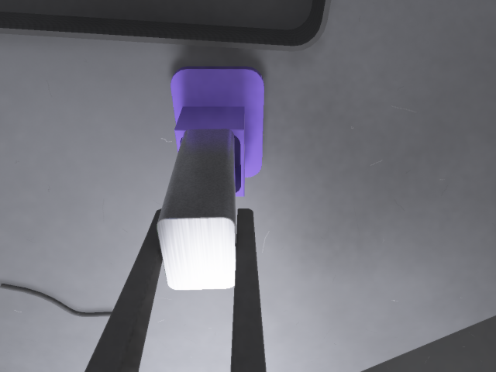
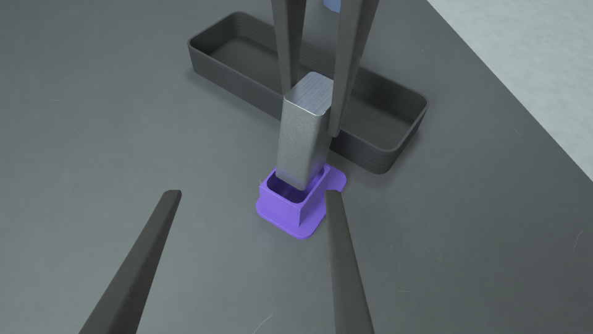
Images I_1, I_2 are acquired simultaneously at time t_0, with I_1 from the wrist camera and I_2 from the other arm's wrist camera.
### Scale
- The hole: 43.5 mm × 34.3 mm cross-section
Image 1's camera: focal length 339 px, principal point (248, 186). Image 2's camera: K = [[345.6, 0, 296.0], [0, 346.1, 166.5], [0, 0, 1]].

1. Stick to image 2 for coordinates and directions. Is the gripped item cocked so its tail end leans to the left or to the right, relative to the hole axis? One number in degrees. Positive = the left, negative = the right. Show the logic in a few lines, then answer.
Tip at (300, 168)
50 mm back along its center line: (309, 124)
If it were straight, that would be at (303, 126)
The difference has a component of 5.2 px to the right
At about 1.44 px/mm, that's 5.2 / 1.44 = 3.6 mm
Its tail end leans asin(3.6 / 50) = 4° that way, so its tip points to the left
=> -4

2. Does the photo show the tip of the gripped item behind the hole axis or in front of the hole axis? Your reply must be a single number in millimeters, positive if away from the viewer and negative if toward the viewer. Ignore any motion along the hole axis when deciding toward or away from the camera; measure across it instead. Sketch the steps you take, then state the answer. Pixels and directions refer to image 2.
Image 2: tip at (300, 168), hole at (296, 176)
Image 1: tip at (210, 159), hole at (211, 165)
Let g be the gap along the axis, d the offset away from image 2's camera, and s the offset to the right in image 2
s ≈ 3.1 mm
In image 2 it looks 6.6 mm out along the axis: 0.57 g + 0.82 d - 0.01 s = 6.6
In image 1 it looks -3.7 mm out along the axis: 0.57 g - 0.63 d - 0.53 s = -3.7
Solving: g = 3.0 mm, d = 6.0 mm
=> 6.0

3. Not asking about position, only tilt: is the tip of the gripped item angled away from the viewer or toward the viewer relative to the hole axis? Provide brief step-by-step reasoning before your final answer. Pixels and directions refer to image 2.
Tip at (300, 168)
50 mm back along its center line: (309, 124)
If it were straight, that would be at (303, 126)
The difference has a component of 2.7 px away from the viewer
At about 1.06 px/mm, that's 2.7 / 1.06 = 2.5 mm
Its tail end leans asin(2.5 / 50) = 3° that way, so its tip points toward the viewer
=> toward
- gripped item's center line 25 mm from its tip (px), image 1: (207, 182)
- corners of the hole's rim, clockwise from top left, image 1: (178, 133), (240, 133), (241, 194), (186, 194)
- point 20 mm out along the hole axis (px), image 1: (208, 186)
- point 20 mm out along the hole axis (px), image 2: (297, 161)
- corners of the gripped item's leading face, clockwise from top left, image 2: (298, 147), (326, 162), (303, 192), (273, 174)
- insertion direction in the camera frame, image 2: [-0.04, 0.59, 0.81]
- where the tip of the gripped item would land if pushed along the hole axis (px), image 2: (300, 170)
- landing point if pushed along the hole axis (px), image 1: (210, 156)

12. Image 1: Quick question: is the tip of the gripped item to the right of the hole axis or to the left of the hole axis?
left

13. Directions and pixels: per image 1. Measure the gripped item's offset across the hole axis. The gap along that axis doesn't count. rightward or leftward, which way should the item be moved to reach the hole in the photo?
rightward

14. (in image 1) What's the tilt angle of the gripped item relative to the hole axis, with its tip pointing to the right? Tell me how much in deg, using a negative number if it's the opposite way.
-1
